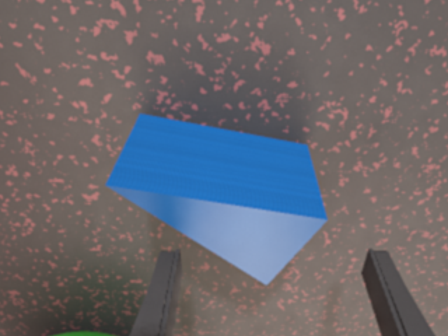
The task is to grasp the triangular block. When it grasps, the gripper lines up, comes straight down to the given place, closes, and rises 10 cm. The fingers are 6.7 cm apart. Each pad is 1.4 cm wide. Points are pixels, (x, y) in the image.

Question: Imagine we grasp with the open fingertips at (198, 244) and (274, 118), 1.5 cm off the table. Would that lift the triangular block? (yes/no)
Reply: yes
